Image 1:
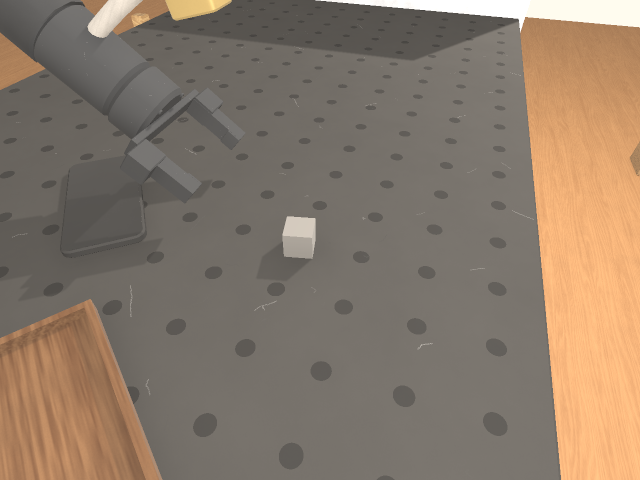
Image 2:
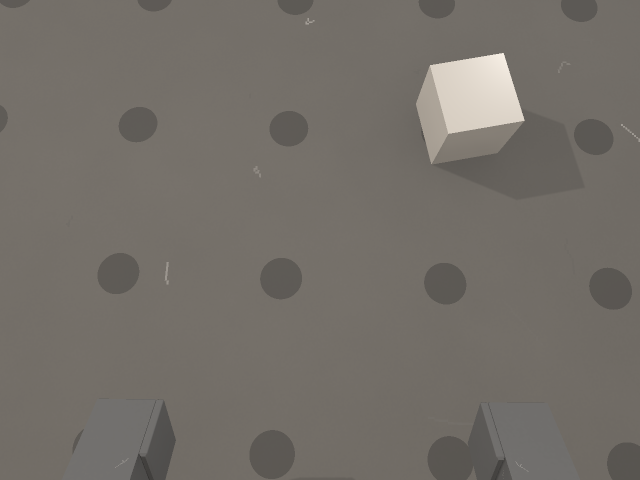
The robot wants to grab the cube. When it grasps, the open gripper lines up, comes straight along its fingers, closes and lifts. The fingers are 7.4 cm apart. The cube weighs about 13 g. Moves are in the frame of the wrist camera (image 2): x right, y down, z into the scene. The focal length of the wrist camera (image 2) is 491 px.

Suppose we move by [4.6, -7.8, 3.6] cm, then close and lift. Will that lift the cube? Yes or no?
Yes

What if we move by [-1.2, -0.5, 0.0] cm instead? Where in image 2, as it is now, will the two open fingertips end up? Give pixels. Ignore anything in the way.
[122, 397] and [425, 400]

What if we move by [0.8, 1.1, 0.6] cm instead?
[208, 454] and [495, 456]

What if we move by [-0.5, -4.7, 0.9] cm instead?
[163, 229] and [444, 231]

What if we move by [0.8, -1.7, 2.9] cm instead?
[225, 327] and [468, 329]
